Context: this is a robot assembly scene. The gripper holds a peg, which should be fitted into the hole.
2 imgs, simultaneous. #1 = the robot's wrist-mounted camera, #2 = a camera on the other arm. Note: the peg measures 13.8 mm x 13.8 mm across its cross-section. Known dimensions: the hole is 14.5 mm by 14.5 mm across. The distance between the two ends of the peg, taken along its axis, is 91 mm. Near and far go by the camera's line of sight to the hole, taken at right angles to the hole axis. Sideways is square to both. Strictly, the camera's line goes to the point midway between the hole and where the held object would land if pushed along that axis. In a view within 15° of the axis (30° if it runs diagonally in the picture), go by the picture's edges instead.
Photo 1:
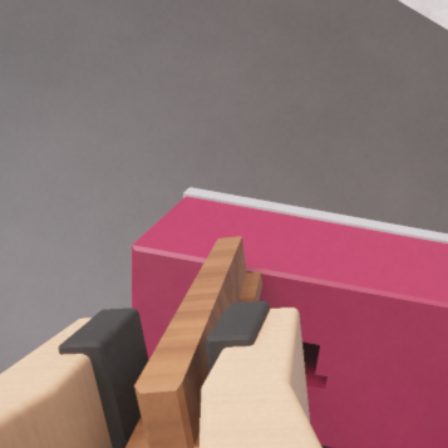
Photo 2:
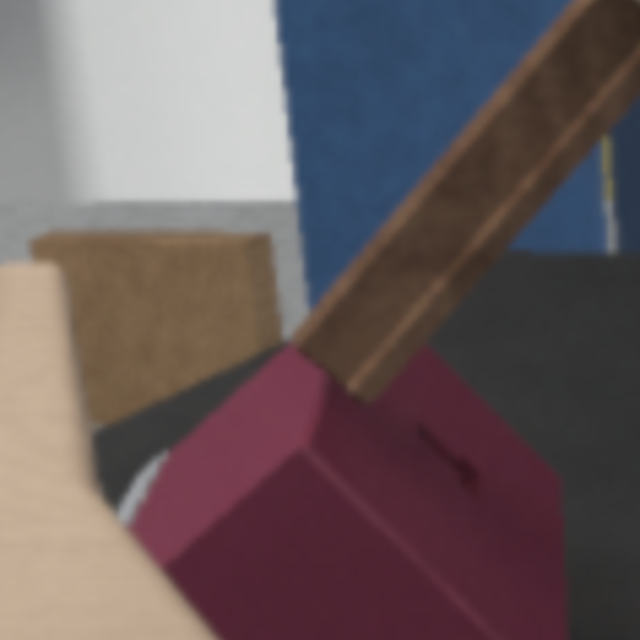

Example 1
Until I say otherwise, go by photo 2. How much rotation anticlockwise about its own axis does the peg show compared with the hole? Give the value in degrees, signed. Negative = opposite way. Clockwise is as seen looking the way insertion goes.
+14.0

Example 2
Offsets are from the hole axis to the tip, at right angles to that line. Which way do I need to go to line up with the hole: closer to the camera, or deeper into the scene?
Deeper into the scene.

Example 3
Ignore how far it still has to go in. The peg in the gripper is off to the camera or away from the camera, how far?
To the camera, 28.1 mm.

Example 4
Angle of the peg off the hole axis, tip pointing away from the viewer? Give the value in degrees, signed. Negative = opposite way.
-4.7

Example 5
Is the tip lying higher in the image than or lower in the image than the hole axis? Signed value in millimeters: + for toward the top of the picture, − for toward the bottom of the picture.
+24.0
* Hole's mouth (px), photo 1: [304, 364]
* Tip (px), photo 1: [234, 262]
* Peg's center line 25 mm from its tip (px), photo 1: [223, 289]
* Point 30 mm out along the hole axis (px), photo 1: [291, 421]
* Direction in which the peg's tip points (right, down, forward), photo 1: [-0.02, -0.40, 0.92]
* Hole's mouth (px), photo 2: [448, 457]
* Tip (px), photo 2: [325, 368]
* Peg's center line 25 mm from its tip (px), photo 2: [430, 246]
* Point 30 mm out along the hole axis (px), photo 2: [587, 340]
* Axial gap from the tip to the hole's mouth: 2.2 mm
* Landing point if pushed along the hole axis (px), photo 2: [315, 377]
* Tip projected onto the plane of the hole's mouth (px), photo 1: [235, 259]

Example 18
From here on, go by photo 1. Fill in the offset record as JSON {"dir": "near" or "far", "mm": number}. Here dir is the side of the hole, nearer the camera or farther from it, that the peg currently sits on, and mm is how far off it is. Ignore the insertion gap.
{"dir": "near", "mm": 23.0}

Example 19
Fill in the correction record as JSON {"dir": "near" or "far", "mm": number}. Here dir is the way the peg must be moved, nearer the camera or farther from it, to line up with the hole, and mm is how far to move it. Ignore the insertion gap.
{"dir": "far", "mm": 23.0}
